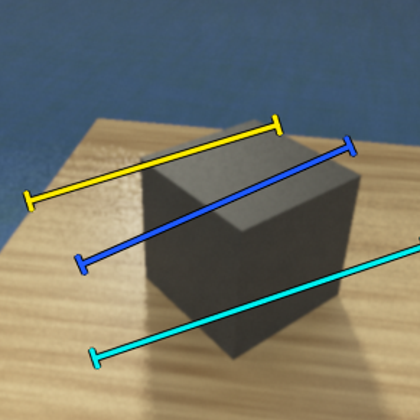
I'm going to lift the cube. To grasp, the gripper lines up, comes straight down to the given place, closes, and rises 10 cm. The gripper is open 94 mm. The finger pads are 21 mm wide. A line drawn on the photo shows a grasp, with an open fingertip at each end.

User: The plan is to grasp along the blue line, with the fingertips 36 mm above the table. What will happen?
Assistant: It's held firmly, and lifts cleanly.
